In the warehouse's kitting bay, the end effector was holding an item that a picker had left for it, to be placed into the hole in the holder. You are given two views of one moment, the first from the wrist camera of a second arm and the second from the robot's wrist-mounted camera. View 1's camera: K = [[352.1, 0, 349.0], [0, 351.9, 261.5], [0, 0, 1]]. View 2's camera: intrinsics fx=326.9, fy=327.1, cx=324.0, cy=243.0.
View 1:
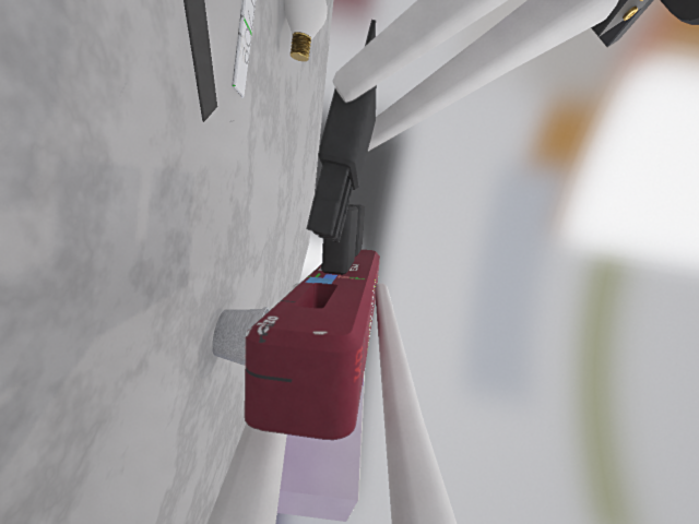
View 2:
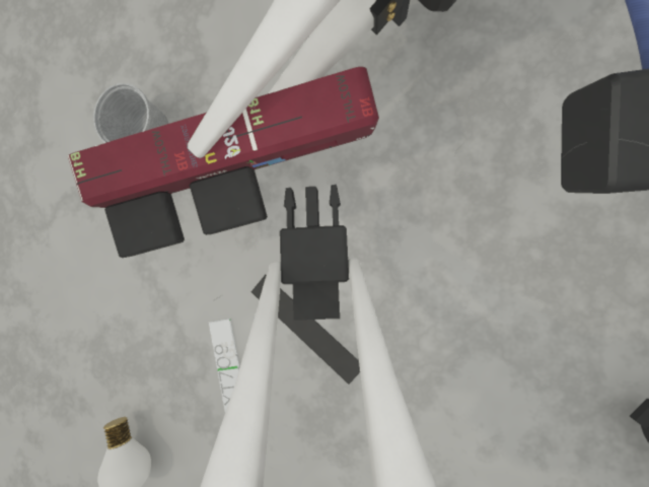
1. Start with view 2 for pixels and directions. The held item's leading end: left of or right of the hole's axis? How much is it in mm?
3 mm left

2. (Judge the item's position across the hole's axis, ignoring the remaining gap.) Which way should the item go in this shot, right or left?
It should go right.

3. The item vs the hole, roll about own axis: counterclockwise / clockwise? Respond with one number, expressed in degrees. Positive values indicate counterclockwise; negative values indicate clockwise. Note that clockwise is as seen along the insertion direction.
1

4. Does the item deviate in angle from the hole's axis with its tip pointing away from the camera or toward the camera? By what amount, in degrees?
9° away

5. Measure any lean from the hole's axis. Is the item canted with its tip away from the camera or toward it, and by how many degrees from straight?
Tip away from the camera, 9°

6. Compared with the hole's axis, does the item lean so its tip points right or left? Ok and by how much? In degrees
13° right

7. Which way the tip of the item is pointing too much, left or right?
It points too much to the right.

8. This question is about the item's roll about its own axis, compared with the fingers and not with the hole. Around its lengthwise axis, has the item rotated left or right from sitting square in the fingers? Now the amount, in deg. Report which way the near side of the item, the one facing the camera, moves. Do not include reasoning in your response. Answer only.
6° left

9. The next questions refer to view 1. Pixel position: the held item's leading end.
x=324, y=236

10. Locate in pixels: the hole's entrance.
x=318, y=293

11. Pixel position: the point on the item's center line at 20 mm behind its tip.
x=342, y=167

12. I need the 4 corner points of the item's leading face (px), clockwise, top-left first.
x=305, y=228, x=331, y=235, x=339, y=242, x=318, y=237

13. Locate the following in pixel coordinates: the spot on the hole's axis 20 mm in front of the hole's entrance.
x=322, y=222

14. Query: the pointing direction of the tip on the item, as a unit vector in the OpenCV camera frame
[-0.25, 0.97, -0.01]

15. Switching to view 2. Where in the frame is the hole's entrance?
x=308, y=150

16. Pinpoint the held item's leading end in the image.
x=311, y=187

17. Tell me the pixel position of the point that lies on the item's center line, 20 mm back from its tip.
x=313, y=233

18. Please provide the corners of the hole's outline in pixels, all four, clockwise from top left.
x=278, y=156, x=337, y=139, x=337, y=144, x=282, y=159

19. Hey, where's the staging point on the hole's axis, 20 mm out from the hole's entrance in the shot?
x=320, y=195

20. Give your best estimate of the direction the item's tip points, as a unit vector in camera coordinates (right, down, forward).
[-0.04, -1.00, 0.09]

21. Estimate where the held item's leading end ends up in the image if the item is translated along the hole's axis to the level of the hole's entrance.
x=302, y=152

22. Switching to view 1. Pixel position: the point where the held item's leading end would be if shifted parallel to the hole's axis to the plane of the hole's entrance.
x=321, y=291

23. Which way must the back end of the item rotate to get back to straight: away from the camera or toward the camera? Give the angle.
Toward the camera, 10°

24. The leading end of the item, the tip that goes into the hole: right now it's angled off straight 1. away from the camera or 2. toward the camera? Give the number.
2

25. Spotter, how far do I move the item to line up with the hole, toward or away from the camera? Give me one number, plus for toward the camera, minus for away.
+3 mm
